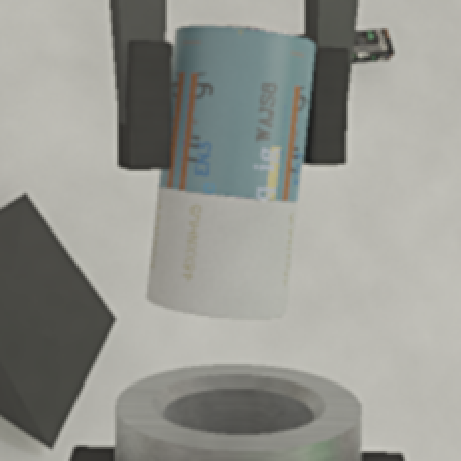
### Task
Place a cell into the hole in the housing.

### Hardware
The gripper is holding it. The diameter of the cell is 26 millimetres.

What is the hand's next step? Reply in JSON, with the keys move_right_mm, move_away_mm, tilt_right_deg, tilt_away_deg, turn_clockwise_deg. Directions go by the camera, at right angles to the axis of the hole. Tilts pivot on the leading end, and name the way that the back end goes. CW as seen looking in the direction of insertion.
{"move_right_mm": 4.4, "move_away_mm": -9.1, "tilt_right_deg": -5, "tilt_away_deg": -4, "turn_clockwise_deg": 0}
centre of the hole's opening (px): [238, 401]
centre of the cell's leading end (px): [215, 306]
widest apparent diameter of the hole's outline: 151 px
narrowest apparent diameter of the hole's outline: 52 px
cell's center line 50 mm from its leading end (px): [245, 36]
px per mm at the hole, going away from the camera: 2.0
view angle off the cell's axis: 81°
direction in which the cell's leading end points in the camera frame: [-0.11, 0.99, -0.01]
